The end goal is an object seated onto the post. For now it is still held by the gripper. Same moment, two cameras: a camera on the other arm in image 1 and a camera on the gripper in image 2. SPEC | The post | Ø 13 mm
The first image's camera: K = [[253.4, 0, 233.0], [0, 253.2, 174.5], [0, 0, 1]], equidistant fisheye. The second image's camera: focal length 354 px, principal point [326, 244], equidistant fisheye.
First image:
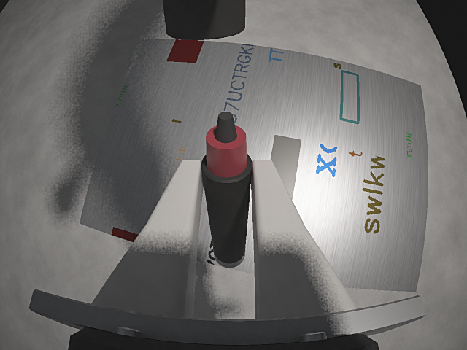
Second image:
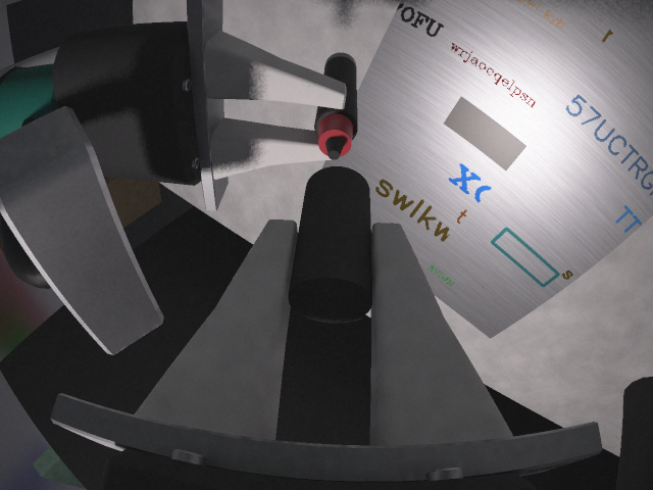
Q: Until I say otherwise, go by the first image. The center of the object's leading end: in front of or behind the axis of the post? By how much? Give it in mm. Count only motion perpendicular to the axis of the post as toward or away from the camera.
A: Behind, 1.9 mm
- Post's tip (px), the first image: [225, 115]
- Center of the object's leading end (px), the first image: [205, 29]
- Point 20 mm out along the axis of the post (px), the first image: [223, 45]
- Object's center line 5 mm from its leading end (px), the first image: [204, 8]
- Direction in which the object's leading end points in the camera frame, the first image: [0.00, 0.67, 0.75]
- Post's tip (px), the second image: [333, 155]
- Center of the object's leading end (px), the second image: [337, 191]
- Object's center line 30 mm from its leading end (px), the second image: [331, 279]
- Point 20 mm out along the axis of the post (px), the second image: [330, 193]
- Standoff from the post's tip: 23.7 mm
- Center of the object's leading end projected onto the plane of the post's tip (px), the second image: [340, 145]
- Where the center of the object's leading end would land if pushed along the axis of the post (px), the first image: [210, 112]

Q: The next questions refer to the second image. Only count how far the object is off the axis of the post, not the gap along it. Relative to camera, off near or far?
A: Near
